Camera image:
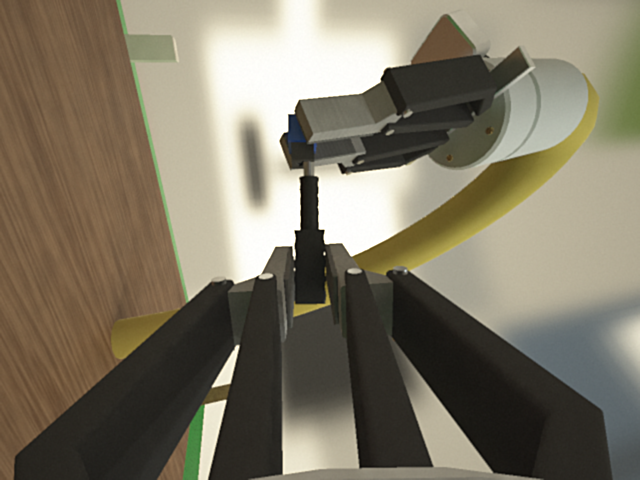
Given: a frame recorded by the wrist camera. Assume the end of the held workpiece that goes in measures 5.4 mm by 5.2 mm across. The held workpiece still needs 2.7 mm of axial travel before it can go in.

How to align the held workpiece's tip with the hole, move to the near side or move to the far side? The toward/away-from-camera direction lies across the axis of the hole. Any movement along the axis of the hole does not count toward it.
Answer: far side
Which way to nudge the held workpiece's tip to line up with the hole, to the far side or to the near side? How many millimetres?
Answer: far side, 8 mm
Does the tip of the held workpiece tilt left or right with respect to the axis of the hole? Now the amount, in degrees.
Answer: right, 2°
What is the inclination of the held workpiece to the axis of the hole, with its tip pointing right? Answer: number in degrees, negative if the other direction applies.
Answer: 2
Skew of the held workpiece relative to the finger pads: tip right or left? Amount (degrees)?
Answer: right, 3°
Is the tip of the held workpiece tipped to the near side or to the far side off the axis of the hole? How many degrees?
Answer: near side, 4°
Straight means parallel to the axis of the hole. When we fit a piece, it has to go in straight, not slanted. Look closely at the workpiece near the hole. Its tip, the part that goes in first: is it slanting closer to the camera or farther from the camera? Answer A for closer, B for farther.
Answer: A
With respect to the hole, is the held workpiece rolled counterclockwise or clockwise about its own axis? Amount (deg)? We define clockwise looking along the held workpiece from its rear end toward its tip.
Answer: Hard to tell from this view: somewhere between 11° clockwise and 31° counterclockwise. A closer look or another angle would help.
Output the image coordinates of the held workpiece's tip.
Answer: (308, 162)
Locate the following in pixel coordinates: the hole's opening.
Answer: (302, 164)
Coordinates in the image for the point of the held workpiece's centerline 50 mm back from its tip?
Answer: (309, 265)
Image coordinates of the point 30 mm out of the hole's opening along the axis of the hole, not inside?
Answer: (304, 221)
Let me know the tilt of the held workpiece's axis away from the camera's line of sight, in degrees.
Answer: 70°
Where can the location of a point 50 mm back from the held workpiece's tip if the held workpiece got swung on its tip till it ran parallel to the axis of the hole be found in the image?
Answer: (312, 265)
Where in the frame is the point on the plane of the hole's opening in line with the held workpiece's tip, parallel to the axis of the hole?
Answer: (308, 157)
